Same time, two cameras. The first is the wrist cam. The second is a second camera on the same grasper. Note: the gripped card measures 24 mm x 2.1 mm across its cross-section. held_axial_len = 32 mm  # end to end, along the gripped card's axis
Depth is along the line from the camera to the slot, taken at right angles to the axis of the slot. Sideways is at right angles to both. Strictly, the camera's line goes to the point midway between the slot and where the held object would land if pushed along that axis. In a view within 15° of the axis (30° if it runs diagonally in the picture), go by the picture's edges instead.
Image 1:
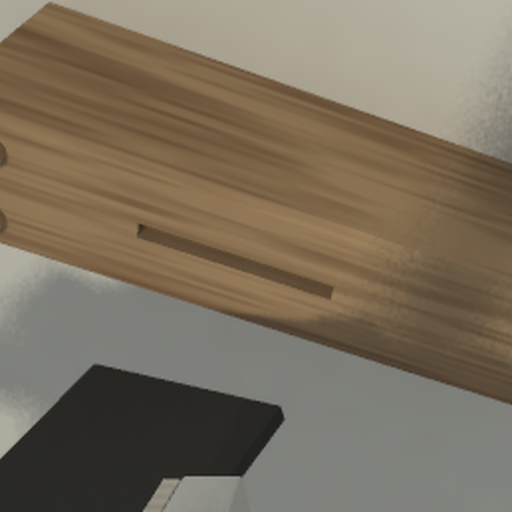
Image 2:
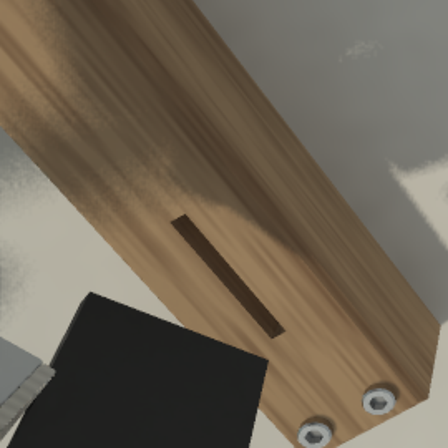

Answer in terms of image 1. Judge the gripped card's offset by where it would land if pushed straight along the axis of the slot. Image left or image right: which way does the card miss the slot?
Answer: Image right

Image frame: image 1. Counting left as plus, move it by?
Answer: 3.2 mm

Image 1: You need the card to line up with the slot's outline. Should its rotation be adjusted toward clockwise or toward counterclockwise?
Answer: It should be adjusted toward clockwise.

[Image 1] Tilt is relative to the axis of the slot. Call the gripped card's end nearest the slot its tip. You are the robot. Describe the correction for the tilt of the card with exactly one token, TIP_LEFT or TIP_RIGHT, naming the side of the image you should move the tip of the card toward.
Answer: TIP_LEFT

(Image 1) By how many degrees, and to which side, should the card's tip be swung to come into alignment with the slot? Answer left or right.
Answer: 9 degrees, left
